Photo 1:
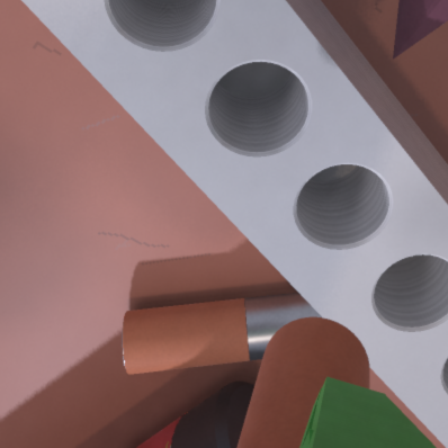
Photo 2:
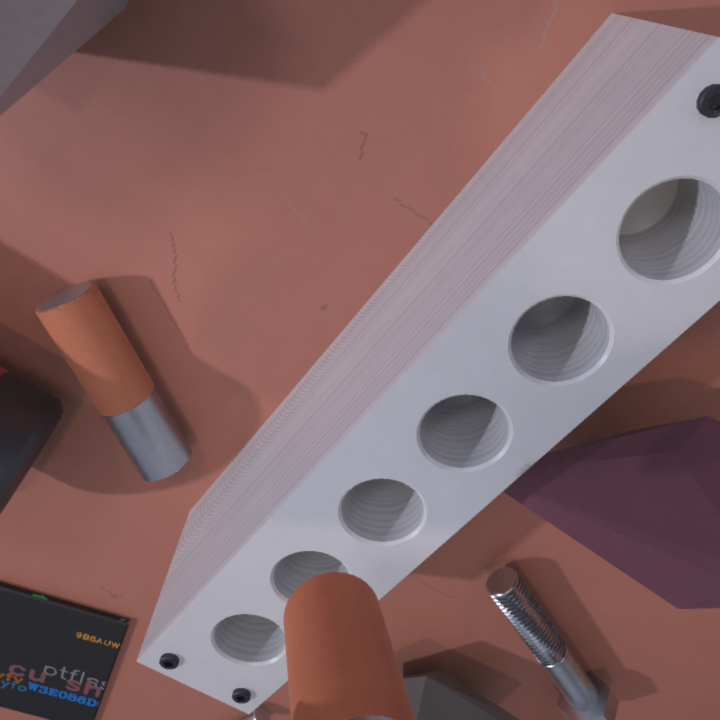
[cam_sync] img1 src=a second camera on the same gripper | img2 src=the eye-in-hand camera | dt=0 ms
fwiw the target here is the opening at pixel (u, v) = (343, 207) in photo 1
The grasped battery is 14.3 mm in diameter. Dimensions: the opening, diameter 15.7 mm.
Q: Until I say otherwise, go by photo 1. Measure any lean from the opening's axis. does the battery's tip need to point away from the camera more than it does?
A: no
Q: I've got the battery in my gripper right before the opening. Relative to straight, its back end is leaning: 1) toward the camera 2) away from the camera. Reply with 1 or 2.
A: 1
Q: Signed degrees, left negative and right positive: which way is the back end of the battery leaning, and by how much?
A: -9°
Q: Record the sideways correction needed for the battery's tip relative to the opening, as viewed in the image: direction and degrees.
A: Left, 9°
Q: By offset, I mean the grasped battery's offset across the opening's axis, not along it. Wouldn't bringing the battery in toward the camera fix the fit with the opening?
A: Yes
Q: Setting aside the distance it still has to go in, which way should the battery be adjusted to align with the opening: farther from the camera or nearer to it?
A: Nearer
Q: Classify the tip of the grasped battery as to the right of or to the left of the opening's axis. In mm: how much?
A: left, 9 mm
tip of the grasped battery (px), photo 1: x=316, y=366
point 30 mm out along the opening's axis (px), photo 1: x=380, y=335
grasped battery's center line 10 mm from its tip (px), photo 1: x=309, y=409
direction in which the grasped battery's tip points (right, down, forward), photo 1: [0.12, -0.12, 0.99]
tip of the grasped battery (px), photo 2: x=331, y=614
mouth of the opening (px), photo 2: x=382, y=513
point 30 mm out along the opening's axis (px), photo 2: x=382, y=649
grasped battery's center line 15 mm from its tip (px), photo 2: x=345, y=683
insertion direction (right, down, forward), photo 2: [0.03, -0.50, 0.87]
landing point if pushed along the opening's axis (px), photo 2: x=342, y=485
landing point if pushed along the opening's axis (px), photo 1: x=294, y=237
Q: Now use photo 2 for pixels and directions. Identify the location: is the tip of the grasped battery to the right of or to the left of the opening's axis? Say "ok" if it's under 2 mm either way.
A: left
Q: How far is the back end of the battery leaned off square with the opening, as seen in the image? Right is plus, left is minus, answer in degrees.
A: 10°
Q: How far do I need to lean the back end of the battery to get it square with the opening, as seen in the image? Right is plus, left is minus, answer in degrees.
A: -10°
